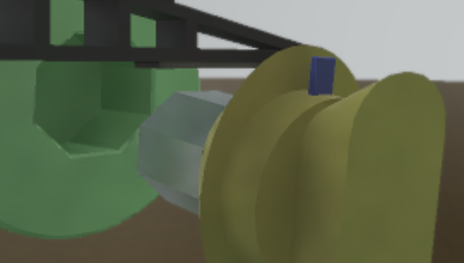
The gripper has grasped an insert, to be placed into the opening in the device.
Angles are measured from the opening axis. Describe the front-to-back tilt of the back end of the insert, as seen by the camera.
Leaning toward the camera
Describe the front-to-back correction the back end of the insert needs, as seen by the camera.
Leaning away from the camera
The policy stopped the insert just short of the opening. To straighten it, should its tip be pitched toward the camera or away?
Its tip should be pitched toward the camera.
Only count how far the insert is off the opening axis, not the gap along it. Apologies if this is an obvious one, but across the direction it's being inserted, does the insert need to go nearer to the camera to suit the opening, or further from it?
nearer
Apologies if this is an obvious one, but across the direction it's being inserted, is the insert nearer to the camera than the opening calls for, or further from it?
further
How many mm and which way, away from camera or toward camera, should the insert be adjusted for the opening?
7 mm toward the camera.
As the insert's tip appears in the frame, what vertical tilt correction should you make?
Tip tilted down
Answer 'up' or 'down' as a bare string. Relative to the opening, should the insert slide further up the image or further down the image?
up
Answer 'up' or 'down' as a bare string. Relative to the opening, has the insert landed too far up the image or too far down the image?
down
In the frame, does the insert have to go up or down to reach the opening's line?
It has to go up in the frame.
